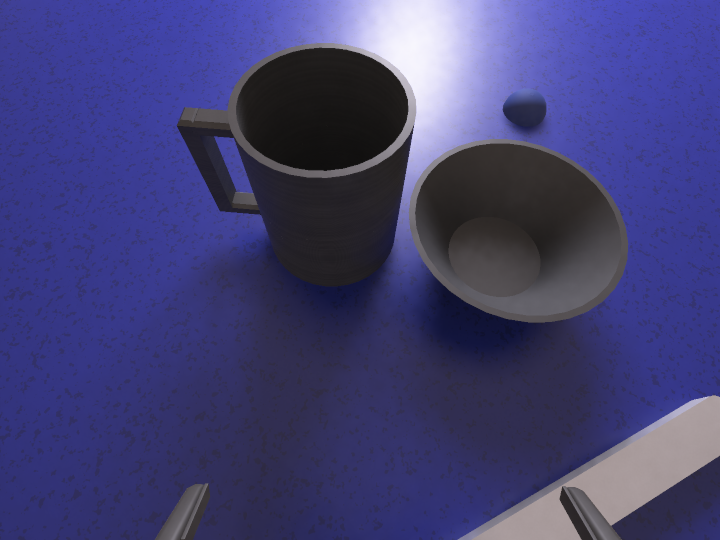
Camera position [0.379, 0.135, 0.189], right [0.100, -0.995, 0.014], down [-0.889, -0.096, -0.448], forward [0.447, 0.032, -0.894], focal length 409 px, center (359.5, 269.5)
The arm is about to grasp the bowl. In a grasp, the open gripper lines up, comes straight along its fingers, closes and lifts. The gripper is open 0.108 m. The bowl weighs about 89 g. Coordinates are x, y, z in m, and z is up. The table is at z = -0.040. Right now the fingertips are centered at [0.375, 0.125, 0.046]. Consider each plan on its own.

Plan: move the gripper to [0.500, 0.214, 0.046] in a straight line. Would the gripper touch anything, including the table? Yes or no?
Yes

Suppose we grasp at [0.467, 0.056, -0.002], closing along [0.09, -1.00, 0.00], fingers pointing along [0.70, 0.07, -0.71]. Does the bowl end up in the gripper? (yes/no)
no

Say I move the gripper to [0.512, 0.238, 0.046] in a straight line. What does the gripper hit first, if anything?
The mug
